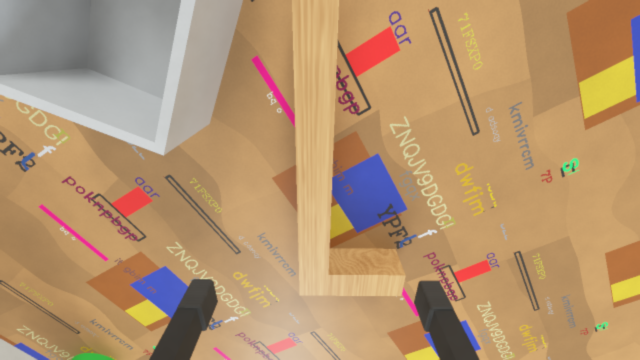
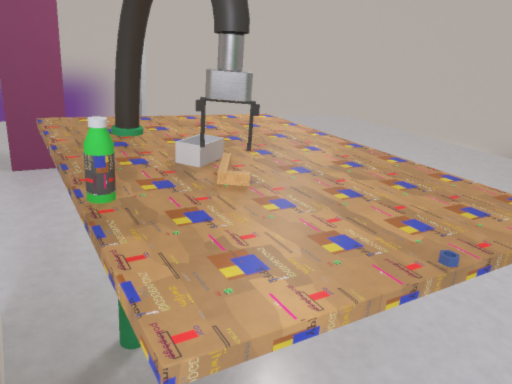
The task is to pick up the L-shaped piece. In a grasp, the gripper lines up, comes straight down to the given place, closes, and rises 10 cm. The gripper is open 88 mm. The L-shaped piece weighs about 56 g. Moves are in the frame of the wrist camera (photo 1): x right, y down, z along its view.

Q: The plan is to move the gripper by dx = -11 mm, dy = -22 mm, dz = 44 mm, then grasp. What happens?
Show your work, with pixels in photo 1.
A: Open fingertips: [225, 224] and [370, 225]
Their height above the table: 14 mm
Way in: clear.
The fingers overlap it by 11 mm from their tips.
Width at the pads: 18 mm
Once gripped, the pads press on it head-on.
Weight: about 56 g
Center of mass: [327, 200], 18 mm horizontally from the middle of where it's gripped
The pads can hold that.
Answer: It's held firmly, and lifts cleanly.

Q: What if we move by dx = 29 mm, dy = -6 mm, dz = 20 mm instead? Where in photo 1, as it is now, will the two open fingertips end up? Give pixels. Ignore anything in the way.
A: [286, 263] and [457, 264]

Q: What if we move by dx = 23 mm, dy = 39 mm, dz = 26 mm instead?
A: [277, 344] and [440, 344]

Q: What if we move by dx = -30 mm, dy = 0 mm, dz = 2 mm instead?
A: [149, 289] and [347, 290]

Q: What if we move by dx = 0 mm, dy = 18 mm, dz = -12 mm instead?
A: [204, 348] and [426, 349]

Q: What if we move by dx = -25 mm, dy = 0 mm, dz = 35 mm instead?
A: [195, 265] and [350, 266]

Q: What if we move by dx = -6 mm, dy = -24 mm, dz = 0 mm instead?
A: [202, 235] and [402, 237]

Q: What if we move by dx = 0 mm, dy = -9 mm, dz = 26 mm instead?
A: [235, 254] and [398, 255]

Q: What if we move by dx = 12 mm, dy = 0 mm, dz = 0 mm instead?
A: [244, 290] and [443, 292]
